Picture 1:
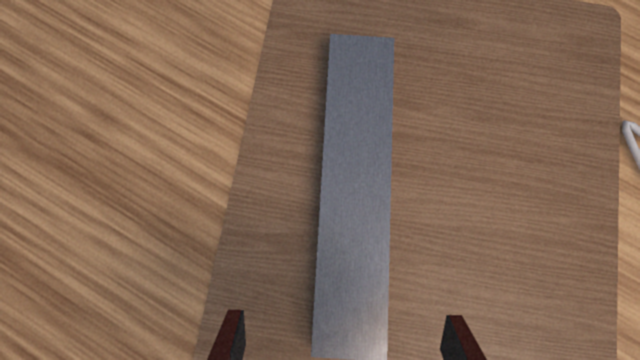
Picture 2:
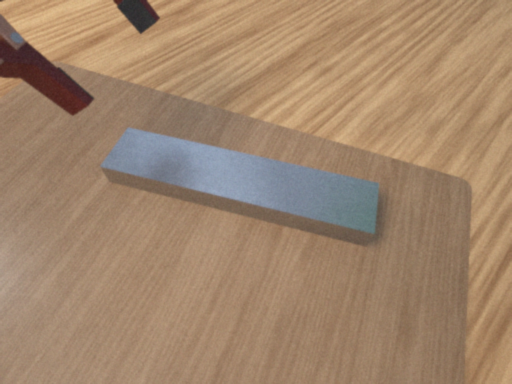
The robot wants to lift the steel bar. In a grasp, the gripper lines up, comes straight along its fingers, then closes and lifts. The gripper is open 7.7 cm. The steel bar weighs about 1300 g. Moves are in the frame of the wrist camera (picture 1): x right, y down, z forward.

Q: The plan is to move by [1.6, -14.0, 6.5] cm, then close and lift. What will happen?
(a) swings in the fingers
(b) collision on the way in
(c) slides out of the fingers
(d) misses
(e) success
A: d

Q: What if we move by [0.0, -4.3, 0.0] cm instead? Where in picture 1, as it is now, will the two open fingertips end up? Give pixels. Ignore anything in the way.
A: [245, 217] and [442, 222]

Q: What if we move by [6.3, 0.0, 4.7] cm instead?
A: [386, 292] and [537, 296]

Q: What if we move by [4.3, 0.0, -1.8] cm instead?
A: [360, 348] and [584, 353]

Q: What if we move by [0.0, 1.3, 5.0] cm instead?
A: [263, 315] and [412, 318]

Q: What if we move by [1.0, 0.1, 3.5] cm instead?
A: [281, 300] and [441, 304]

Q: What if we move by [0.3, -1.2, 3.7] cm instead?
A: [265, 272] and [424, 276]

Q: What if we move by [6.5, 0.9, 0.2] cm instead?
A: [411, 348] and [604, 352]
